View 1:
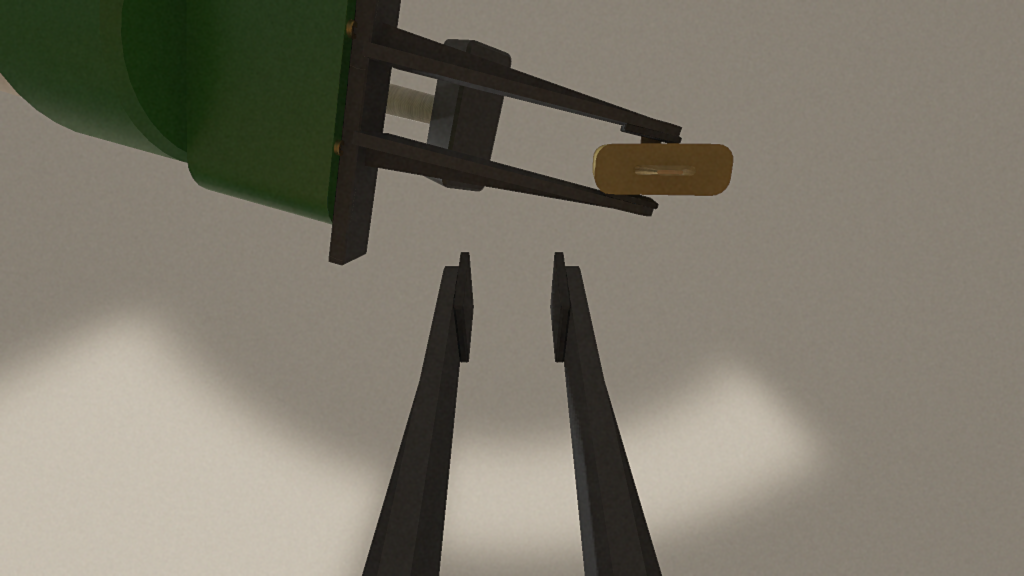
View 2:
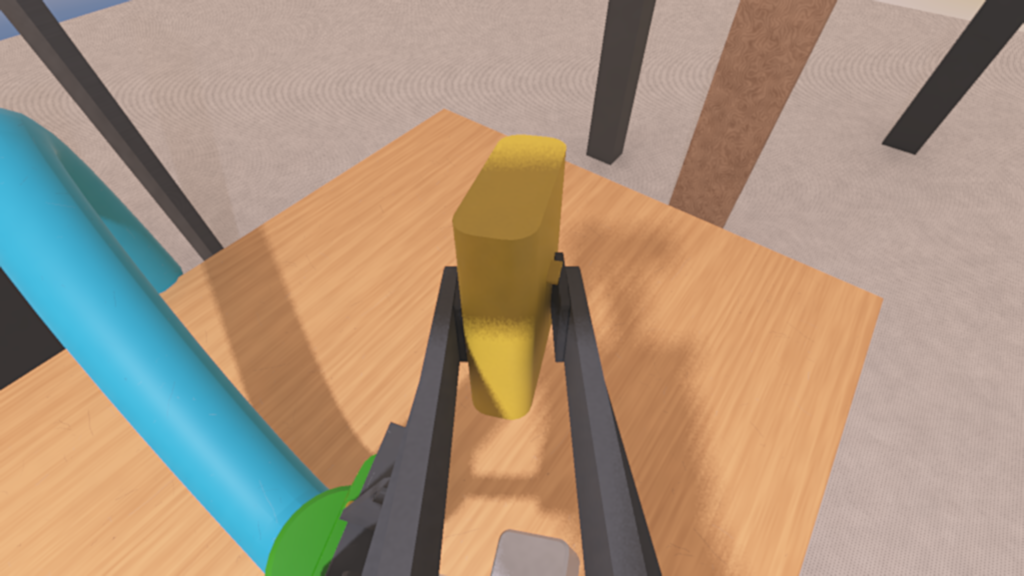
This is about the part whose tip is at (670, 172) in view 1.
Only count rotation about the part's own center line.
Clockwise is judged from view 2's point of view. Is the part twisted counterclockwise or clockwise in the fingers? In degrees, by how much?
14° clockwise
